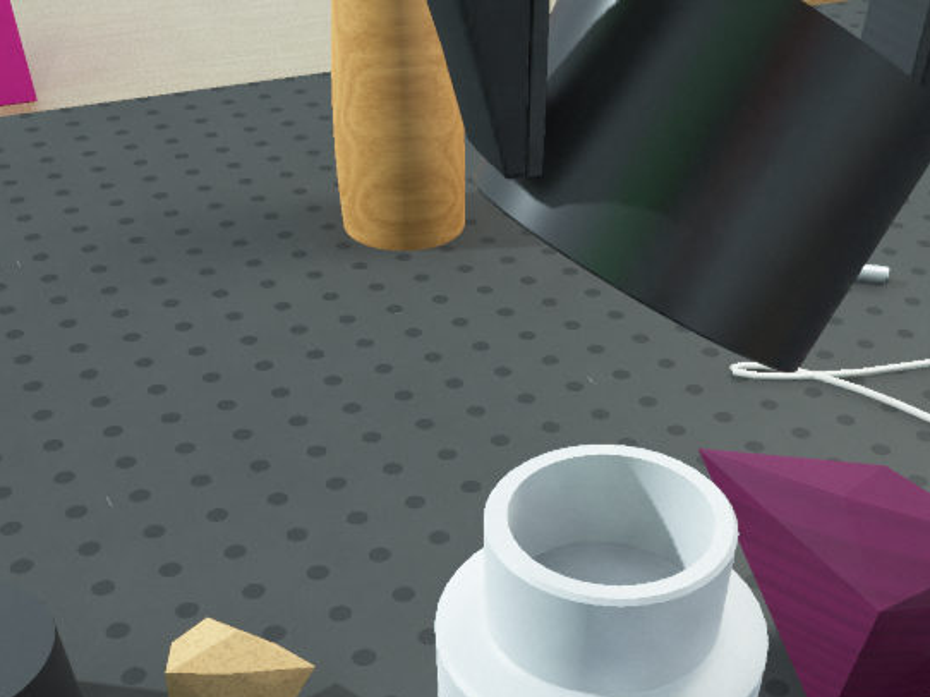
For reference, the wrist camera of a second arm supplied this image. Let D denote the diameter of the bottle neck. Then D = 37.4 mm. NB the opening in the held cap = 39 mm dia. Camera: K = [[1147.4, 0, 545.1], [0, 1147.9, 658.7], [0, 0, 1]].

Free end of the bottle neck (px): (611, 515)
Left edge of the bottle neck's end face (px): (490, 505)
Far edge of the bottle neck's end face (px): (617, 445)
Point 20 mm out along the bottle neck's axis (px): (621, 397)
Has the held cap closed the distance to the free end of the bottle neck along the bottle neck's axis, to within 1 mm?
No
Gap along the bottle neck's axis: 40.4 mm
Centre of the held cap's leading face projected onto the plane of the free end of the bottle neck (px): (613, 540)
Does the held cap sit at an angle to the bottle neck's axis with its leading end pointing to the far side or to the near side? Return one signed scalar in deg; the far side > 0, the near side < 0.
-20.3
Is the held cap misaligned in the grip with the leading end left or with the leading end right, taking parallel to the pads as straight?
Left
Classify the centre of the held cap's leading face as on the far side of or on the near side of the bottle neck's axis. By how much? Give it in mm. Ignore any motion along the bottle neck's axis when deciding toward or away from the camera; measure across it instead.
5.6 mm to the near side
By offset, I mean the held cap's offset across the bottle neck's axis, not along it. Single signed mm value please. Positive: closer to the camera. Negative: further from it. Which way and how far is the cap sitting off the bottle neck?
5.6
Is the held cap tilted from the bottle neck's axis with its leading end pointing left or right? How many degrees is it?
24.9° left
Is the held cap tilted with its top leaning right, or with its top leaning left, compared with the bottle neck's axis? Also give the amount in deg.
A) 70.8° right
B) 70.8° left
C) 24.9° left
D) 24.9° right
D
